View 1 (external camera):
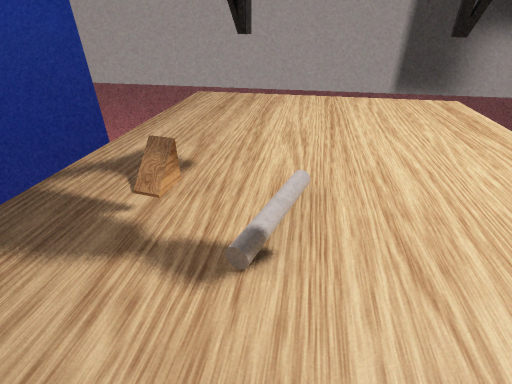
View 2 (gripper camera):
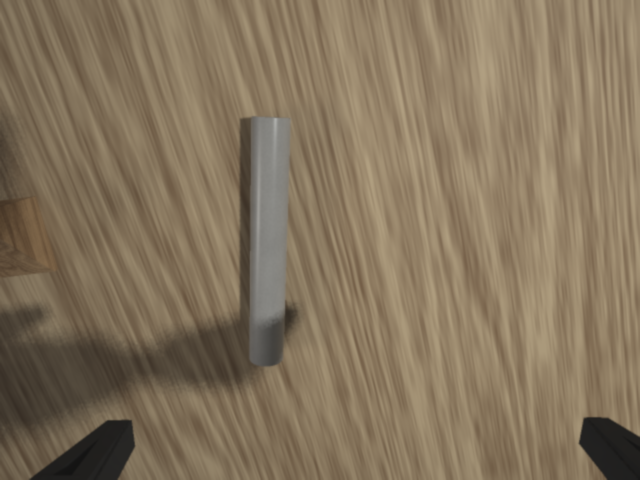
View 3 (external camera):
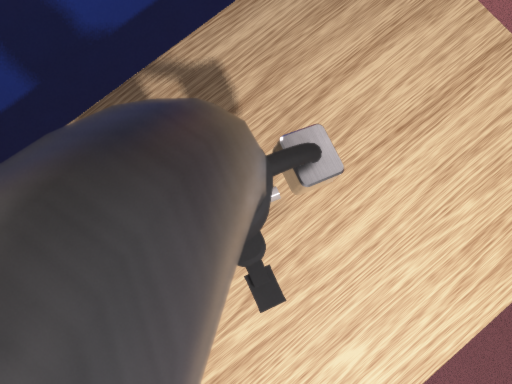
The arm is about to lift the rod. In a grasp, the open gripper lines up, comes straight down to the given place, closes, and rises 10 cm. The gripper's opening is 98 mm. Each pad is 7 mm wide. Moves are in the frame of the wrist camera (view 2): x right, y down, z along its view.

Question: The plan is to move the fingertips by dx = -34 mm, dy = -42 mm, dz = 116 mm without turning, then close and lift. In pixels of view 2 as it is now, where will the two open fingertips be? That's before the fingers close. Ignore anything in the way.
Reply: (162, 240) and (368, 240)

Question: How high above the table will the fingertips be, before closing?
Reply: 4 mm

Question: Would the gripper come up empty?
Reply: No.

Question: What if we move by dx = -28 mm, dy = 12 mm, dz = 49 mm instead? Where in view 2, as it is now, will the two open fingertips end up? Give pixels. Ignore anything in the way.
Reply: (110, 406) and (409, 404)
